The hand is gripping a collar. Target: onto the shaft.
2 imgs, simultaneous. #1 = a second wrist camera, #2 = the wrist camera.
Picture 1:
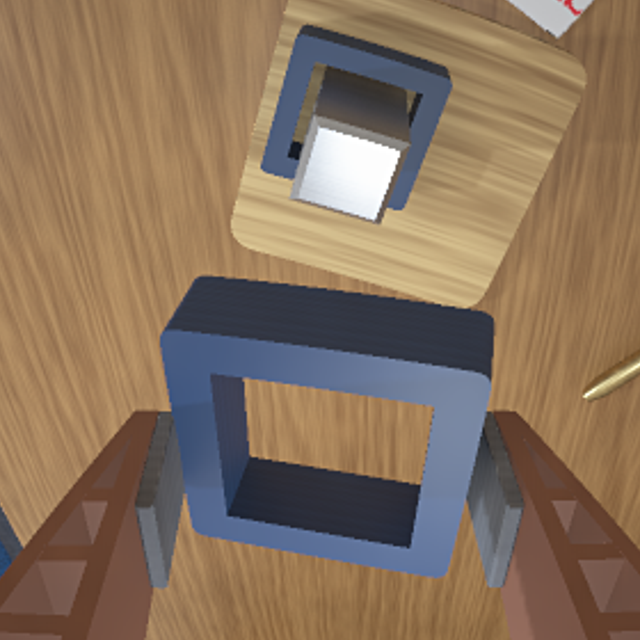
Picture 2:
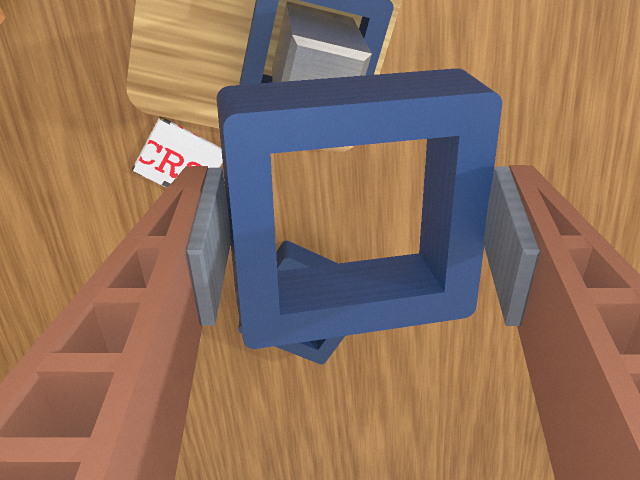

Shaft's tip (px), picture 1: x=348, y=174
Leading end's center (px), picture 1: x=336, y=405
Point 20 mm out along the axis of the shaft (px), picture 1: x=344, y=211
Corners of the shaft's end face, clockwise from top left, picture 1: x=319, y=127, x=400, y=151, x=374, y=220, x=297, y=198
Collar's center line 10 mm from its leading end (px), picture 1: x=324, y=448
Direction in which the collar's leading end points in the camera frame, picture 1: [0.24, -0.73, 0.64]
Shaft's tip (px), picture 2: x=322, y=85
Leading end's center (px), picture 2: x=345, y=193
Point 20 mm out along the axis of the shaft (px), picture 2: x=328, y=109
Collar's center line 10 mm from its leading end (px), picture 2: x=359, y=218
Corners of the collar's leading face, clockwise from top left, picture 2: x=215, y=86, x=468, y=66, x=448, y=276, x=236, y=305
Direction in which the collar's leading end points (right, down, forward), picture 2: [-0.21, -0.49, 0.85]
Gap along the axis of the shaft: 78 mm
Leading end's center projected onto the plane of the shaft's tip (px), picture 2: x=315, y=68
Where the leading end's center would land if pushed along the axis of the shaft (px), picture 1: x=355, y=194
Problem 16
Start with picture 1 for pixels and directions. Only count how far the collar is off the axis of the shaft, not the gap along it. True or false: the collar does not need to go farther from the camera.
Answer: True
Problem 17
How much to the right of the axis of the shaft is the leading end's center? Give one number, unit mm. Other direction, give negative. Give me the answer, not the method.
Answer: 2
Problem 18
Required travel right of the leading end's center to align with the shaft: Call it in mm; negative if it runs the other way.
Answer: -2
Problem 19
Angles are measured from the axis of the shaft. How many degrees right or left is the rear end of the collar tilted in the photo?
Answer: 7° left.
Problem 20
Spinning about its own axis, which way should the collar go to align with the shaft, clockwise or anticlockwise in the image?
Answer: It should go clockwise.
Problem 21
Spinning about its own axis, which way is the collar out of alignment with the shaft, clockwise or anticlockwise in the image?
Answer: It's out anticlockwise.
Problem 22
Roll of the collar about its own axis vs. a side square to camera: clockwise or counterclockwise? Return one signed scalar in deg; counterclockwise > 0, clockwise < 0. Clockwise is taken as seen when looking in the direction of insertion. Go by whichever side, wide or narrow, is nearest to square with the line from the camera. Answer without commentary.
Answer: 10
